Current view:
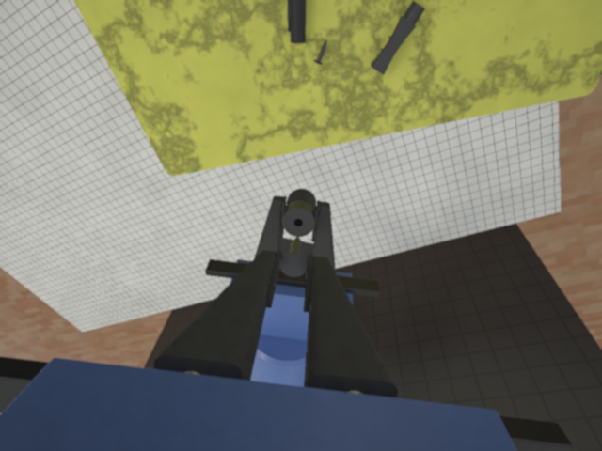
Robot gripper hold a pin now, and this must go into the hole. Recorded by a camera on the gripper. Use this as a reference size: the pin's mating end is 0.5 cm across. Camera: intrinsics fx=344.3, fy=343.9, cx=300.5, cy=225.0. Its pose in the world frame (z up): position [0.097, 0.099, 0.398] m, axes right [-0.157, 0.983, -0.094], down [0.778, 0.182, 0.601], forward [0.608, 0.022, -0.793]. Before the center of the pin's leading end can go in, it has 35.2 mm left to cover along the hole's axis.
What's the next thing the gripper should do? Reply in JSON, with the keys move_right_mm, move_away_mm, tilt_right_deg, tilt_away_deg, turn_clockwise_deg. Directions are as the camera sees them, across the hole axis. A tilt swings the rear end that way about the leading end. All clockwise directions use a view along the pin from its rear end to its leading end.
{"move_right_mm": -0.8, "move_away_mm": 11.2, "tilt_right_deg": 0, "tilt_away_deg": 4, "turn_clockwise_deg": 0}
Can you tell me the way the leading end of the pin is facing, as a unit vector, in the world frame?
[0.22, 0.00, -0.97]
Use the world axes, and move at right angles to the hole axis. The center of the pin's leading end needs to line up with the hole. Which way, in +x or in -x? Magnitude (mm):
+x, 11.1 mm
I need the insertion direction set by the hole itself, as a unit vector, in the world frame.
[0.16, 0.00, -0.99]
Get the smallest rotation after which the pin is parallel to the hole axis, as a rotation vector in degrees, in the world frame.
[0, 4, 0]
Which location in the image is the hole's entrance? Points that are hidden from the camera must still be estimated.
(298, 222)
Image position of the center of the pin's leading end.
(297, 236)
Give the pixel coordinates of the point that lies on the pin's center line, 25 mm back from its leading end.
(293, 263)
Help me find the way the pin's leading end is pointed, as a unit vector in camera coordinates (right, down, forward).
[0.06, -0.41, 0.91]
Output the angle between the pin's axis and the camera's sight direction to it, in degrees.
27°
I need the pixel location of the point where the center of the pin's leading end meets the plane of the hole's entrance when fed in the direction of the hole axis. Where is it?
(302, 205)
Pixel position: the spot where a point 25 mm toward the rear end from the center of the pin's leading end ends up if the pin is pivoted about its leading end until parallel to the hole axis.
(293, 267)
